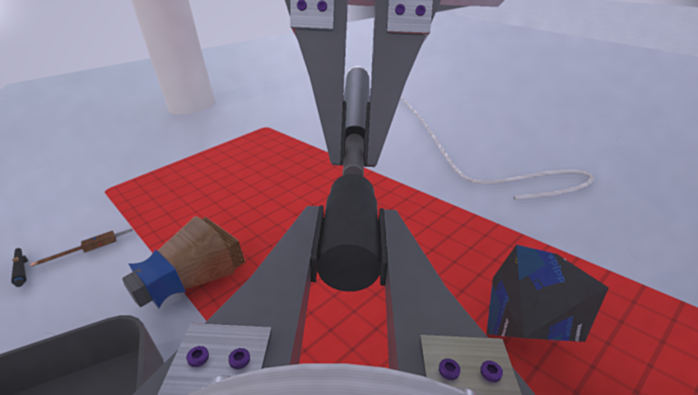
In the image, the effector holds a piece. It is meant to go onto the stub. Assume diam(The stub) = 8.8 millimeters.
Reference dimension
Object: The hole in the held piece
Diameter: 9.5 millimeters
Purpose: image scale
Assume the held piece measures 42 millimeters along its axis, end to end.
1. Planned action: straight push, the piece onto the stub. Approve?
Yes. It's lined up and straight, so slide it straight on.
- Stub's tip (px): (353, 174)
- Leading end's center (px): (352, 192)
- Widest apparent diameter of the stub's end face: 19 px
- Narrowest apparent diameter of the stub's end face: 16 px
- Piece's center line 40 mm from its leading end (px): (348, 264)
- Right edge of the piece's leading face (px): (374, 193)
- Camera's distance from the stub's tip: 16.3 cm
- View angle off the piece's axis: 32 degrees
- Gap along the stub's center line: 14 mm
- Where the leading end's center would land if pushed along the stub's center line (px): (353, 174)
